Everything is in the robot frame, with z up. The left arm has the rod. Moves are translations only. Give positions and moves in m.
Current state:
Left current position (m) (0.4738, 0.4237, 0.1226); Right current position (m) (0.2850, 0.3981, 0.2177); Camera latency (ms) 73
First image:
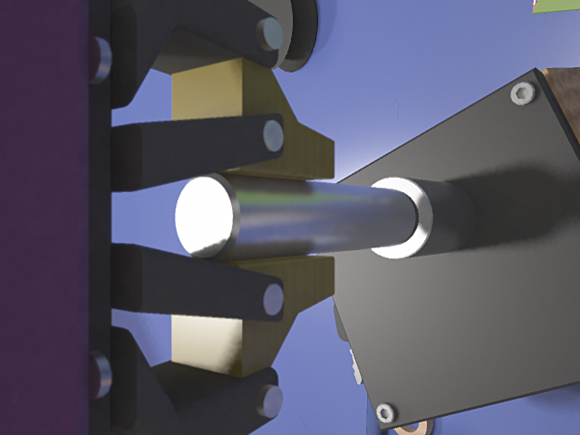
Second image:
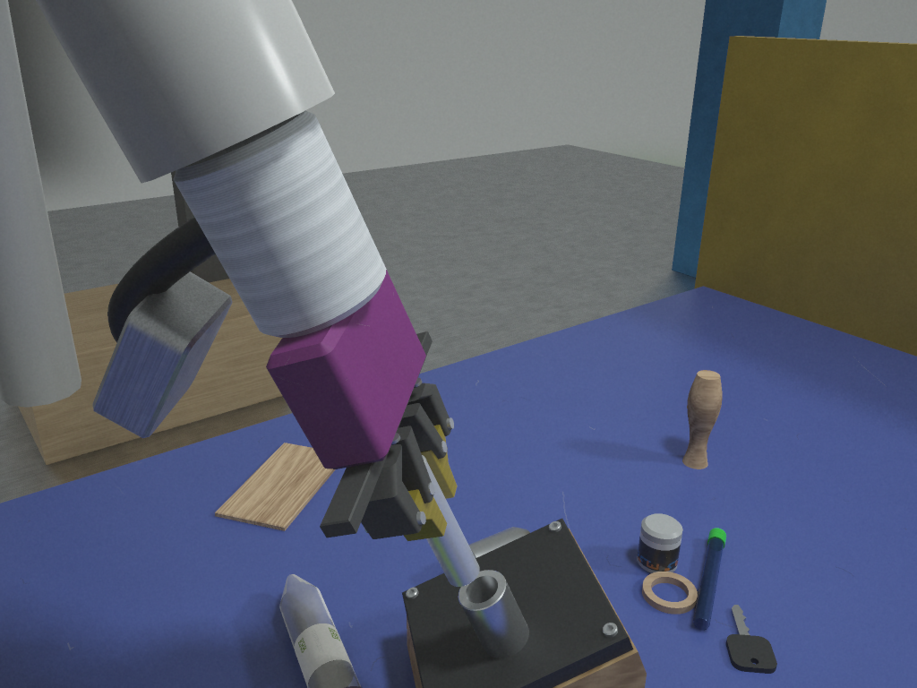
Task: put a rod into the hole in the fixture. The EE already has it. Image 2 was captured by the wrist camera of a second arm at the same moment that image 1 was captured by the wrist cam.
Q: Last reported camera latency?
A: 73 ms
